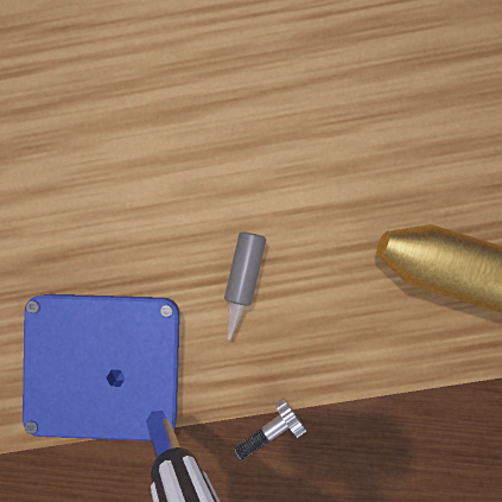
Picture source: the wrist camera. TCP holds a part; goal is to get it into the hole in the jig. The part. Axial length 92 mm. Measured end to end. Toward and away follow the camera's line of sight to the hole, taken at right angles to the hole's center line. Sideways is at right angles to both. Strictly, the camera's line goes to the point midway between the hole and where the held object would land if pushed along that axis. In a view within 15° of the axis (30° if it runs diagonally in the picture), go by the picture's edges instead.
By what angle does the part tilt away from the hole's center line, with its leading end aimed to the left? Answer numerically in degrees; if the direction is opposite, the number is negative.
14
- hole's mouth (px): (115, 378)
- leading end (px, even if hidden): (156, 419)
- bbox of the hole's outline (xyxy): [106, 369, 124, 386]
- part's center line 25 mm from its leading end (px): (166, 446)
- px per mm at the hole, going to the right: 2.0
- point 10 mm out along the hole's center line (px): (110, 384)
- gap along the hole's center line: 2.88 cm
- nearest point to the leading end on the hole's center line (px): (99, 396)
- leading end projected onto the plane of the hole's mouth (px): (165, 397)
